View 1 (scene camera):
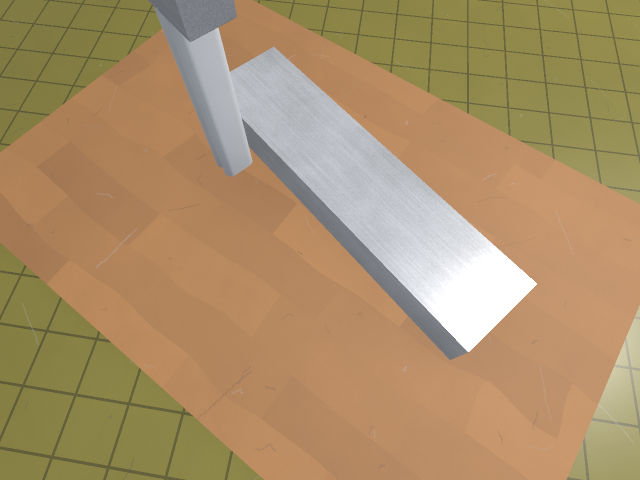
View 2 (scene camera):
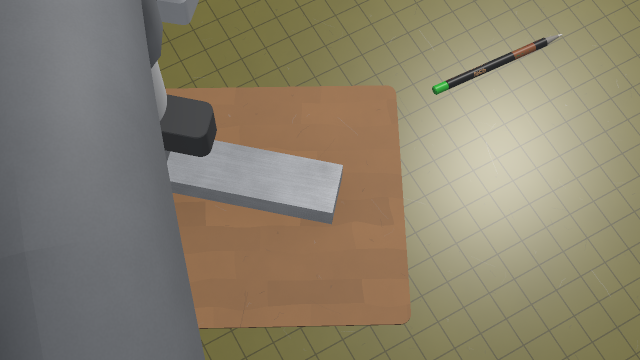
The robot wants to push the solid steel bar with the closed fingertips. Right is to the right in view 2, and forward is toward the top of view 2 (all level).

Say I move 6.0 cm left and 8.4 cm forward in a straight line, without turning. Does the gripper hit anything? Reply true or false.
true
